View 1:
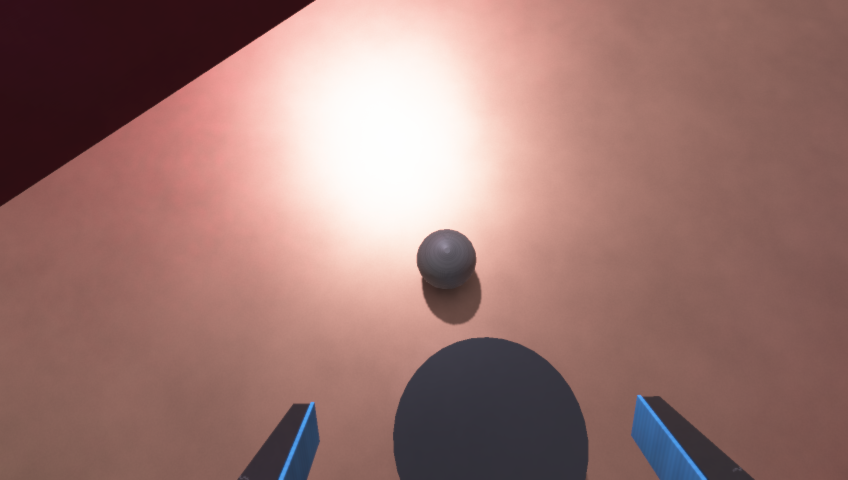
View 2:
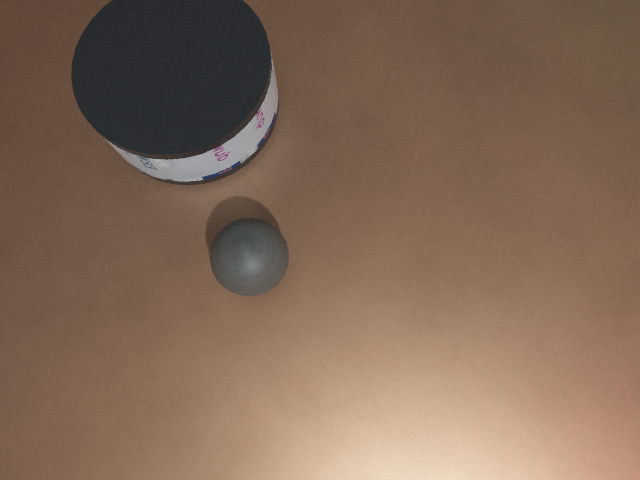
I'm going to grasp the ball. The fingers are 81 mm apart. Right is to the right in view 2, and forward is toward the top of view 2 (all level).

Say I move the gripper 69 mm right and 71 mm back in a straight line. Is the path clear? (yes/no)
yes
